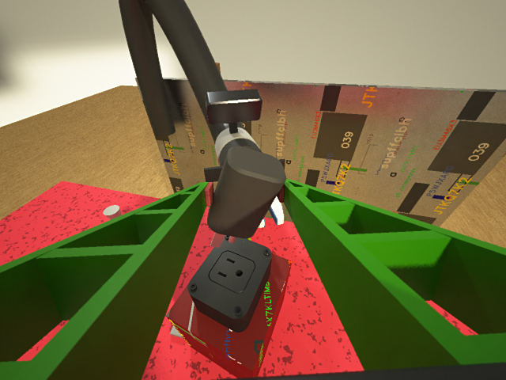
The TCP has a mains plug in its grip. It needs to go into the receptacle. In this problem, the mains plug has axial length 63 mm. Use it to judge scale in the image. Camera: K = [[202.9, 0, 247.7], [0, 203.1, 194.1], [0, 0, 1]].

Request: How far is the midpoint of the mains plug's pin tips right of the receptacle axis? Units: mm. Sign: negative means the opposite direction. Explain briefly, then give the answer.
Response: Leading end at (223, 239), receptacle at (232, 270)
Gap along the axis ≈ 34.4 mm
Pushed straight in, it lands at (227, 266)
Its miss has a component of 3.9 px left
Scale that way ≈ 1.31 px/mm
Offset = 3.9 / 1.31 = 3.0 mm
Answer: -3.0

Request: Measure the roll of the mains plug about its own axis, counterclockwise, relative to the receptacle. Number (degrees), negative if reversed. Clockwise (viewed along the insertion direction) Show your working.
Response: Across its leading end, its midline runs from (211, 237) to (235, 241)
Matched to the receptacle, that would run from (213, 233) to (233, 246)
So it's rolled about 28° counterclockwise
Answer: 28

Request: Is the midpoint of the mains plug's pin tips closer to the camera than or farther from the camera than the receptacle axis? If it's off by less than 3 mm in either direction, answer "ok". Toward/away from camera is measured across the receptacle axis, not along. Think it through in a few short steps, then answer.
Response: Leading end at (223, 239), receptacle at (232, 270)
Gap along the axis ≈ 34.4 mm
Pushed straight in, it lands at (227, 266)
Its miss has a component of 4.4 px farther from the camera
Scale that way ≈ 1.19 px/mm
Offset = 4.4 / 1.19 = 3.7 mm
Answer: farther

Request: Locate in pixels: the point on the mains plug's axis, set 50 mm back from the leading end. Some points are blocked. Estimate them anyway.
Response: (248, 182)

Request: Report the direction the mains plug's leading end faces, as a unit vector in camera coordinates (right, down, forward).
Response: [-0.34, 0.72, 0.60]

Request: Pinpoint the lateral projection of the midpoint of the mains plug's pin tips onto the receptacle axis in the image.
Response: (228, 243)

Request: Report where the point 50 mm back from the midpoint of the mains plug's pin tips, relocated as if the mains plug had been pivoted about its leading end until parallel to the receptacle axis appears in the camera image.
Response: (213, 179)

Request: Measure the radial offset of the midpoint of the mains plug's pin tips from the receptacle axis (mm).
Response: 4.7 mm
